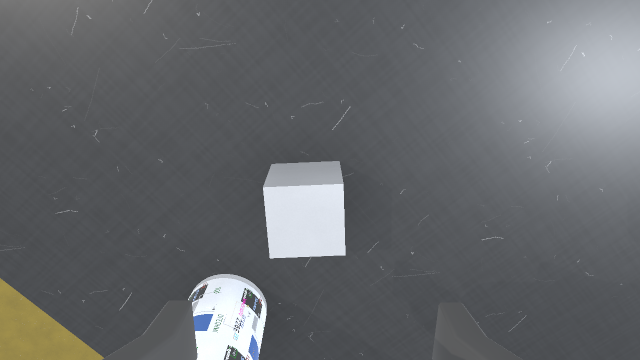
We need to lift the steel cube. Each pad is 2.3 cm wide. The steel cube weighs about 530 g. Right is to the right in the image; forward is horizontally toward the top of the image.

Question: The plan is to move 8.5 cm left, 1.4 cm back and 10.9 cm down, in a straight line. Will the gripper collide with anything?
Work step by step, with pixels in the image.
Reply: Path of the gripper's tip: (315, 331) to (172, 226)
Height above the table: 12.4 cm to 1.5 cm
After 10.6 cm, a finger hits the steel cube at (283, 224).
Answer: Yes

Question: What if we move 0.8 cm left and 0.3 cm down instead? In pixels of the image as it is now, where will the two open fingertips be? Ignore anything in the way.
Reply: (173, 325) and (409, 326)

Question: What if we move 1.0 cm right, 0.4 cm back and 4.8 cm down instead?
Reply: (247, 264) and (426, 266)
